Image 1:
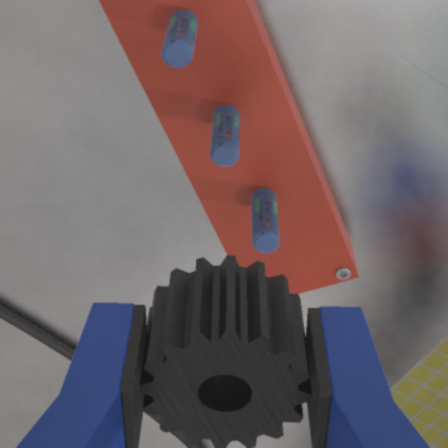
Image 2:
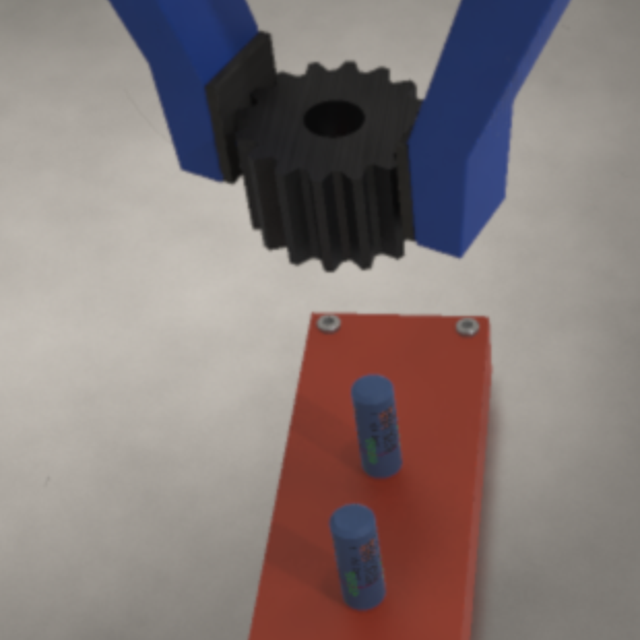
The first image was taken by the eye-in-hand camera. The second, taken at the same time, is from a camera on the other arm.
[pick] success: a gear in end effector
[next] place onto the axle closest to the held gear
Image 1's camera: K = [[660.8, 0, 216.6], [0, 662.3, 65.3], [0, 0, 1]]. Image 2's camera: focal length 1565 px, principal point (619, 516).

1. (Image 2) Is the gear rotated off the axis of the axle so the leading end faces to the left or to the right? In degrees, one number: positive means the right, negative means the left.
-1
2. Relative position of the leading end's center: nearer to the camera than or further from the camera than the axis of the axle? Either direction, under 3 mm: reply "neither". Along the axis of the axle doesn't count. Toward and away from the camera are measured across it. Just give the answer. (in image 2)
Further
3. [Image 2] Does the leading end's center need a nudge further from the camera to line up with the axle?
No
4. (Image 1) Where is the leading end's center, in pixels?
(225, 314)
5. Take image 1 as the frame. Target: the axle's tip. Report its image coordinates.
(224, 156)
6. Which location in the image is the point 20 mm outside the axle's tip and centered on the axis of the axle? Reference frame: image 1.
(222, 192)
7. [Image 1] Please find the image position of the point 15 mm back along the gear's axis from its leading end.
(225, 372)
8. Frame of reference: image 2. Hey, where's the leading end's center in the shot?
(345, 209)
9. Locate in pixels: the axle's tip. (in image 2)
(351, 517)
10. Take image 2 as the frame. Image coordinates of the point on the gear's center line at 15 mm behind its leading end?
(337, 141)
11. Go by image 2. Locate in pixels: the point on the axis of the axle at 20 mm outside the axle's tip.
(341, 456)
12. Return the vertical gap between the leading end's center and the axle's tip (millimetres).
78.1 mm
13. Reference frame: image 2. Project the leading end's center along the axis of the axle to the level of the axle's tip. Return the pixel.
(383, 489)
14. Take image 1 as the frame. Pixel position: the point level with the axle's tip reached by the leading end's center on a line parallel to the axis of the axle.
(232, 130)
